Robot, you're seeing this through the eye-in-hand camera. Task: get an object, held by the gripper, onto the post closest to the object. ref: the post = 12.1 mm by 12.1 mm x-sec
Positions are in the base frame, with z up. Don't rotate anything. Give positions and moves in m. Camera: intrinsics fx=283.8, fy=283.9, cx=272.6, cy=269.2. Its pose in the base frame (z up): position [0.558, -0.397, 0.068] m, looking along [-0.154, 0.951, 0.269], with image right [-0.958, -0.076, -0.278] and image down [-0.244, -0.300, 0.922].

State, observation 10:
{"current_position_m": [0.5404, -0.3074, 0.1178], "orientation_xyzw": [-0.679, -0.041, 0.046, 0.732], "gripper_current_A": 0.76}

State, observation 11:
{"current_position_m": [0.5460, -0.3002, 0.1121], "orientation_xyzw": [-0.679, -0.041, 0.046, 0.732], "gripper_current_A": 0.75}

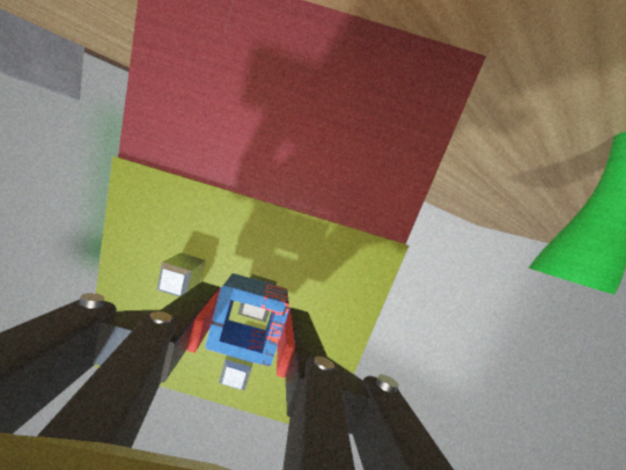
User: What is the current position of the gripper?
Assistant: [0.5460, -0.3002, 0.1121]
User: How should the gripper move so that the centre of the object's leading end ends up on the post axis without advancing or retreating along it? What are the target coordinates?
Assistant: [0.5451, -0.3003, 0.1122]
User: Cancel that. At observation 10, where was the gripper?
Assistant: [0.5404, -0.3074, 0.1178]
